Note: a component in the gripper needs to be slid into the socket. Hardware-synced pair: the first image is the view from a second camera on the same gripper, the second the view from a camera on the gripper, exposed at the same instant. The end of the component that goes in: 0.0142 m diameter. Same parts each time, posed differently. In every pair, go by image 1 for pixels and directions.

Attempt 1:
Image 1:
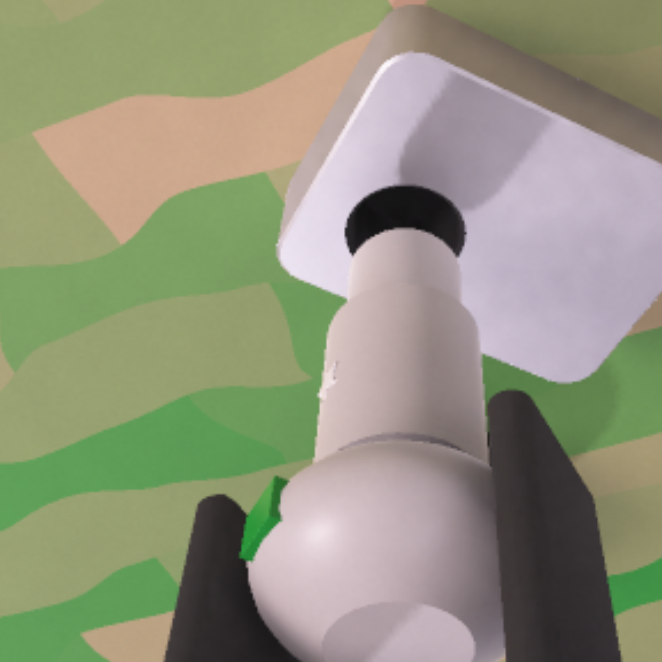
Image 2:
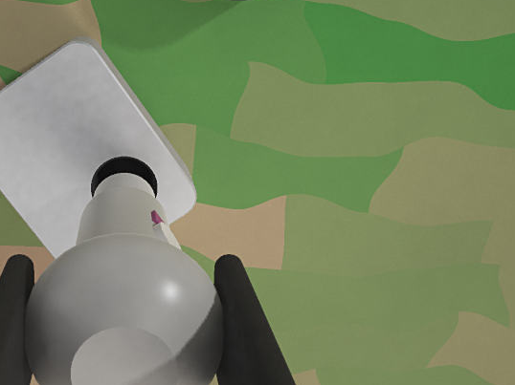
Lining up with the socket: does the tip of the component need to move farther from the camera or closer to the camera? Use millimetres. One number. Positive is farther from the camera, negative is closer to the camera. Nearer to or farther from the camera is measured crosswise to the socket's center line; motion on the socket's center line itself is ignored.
0.0

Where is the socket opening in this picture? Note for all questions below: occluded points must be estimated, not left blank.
(405, 234)

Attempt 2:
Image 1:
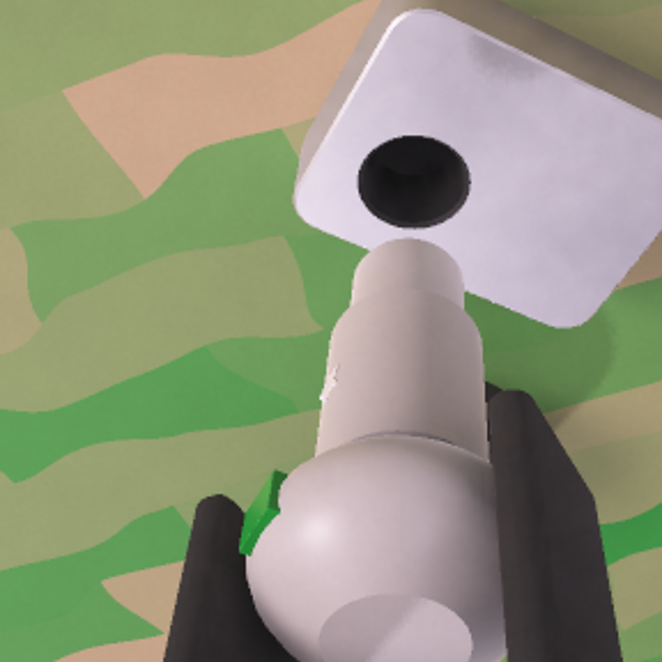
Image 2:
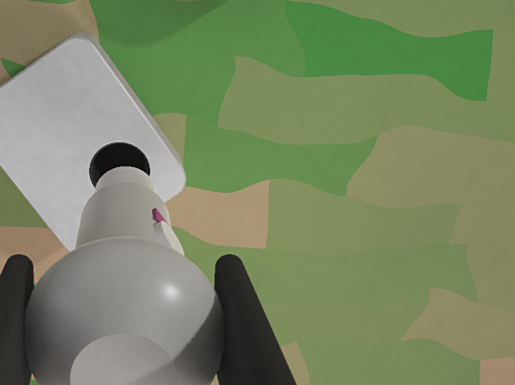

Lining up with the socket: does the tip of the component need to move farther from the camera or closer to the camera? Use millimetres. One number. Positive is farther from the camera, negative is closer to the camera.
-2.2

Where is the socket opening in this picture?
(414, 183)

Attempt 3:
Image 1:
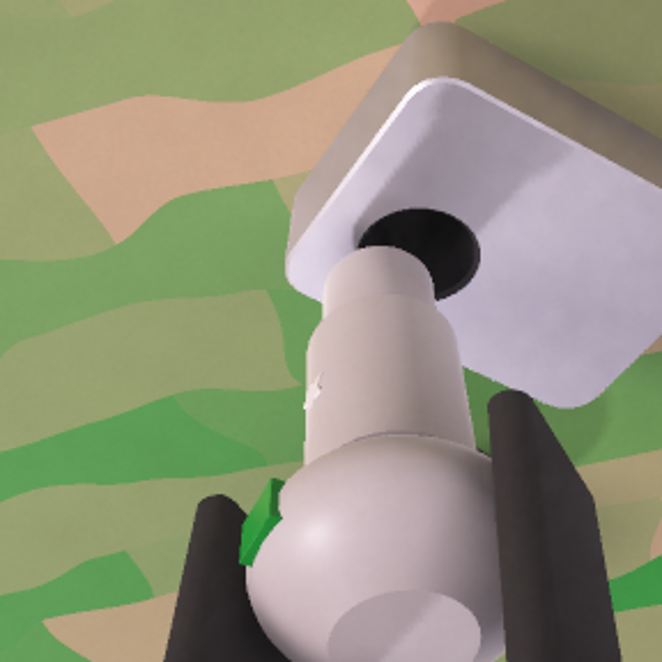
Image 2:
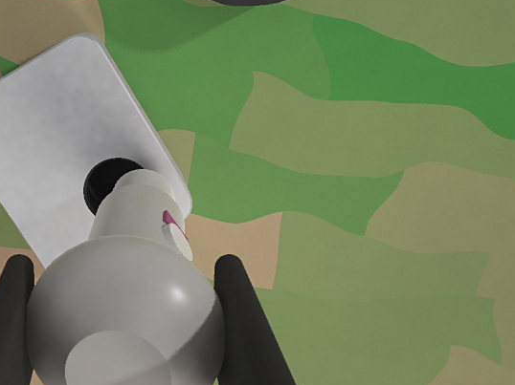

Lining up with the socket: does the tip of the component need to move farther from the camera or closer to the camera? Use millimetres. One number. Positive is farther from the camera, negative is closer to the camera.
-2.5

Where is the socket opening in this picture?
(418, 257)

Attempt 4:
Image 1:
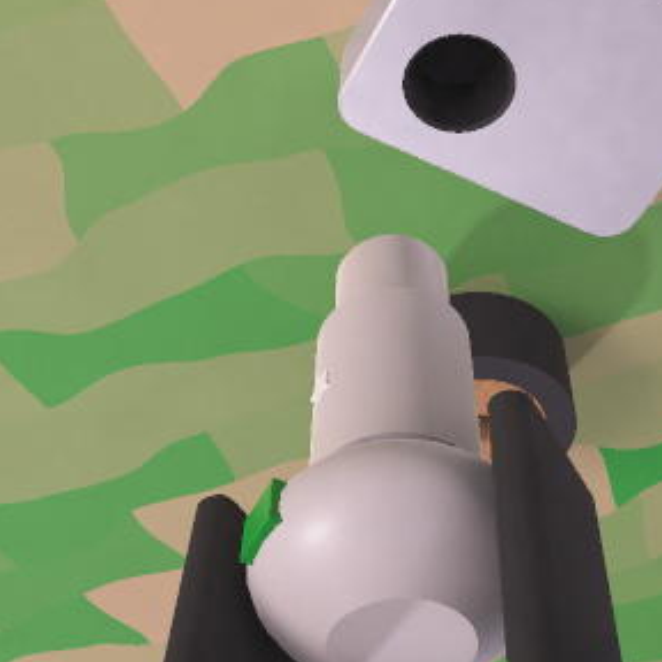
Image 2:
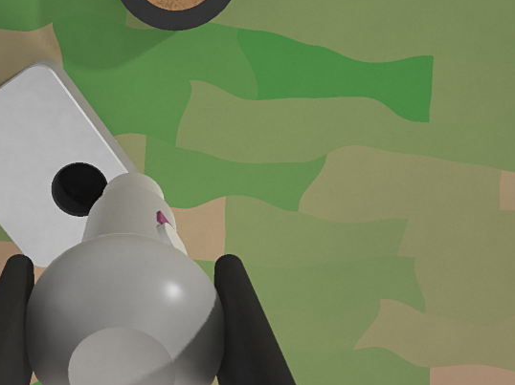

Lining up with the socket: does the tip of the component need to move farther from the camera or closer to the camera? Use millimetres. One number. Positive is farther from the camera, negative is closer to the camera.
-13.4

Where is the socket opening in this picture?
(459, 84)

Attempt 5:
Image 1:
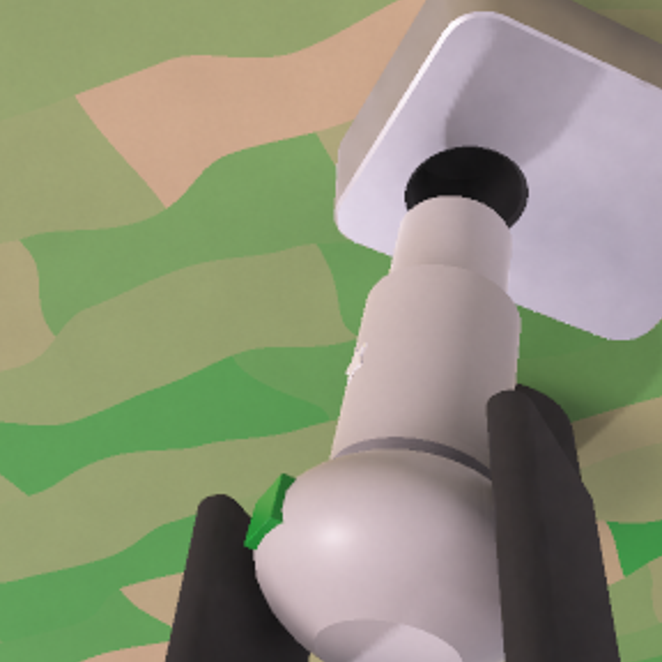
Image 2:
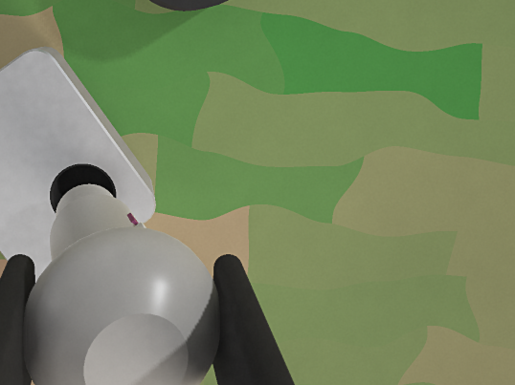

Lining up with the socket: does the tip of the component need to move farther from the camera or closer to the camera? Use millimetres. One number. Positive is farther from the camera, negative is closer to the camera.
0.5

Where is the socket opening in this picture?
(466, 196)

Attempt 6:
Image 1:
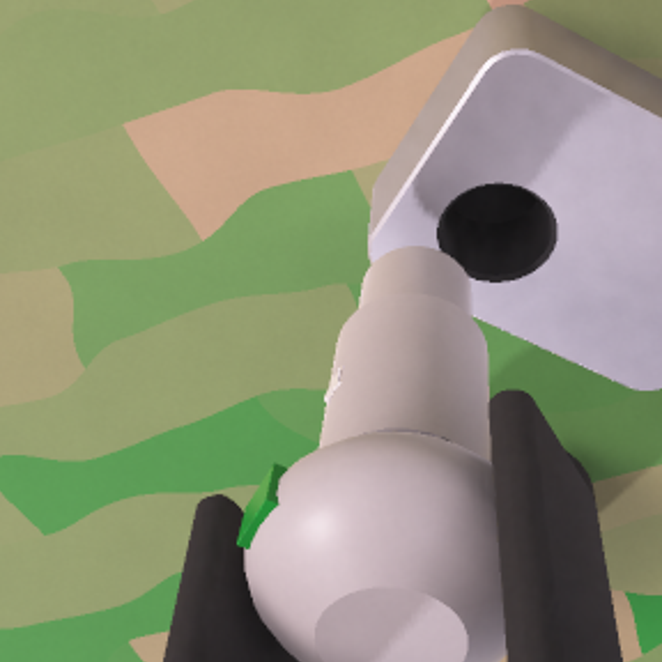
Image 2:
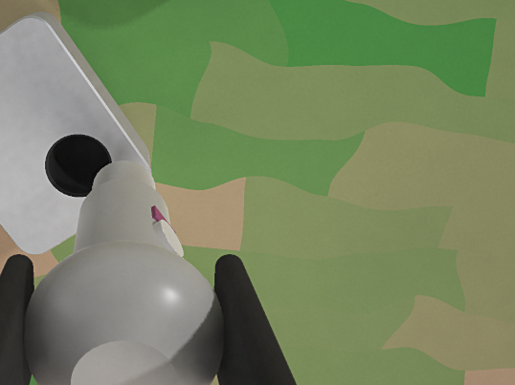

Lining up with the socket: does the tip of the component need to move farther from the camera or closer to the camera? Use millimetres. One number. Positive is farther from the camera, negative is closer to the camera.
-2.7

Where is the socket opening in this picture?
(497, 234)
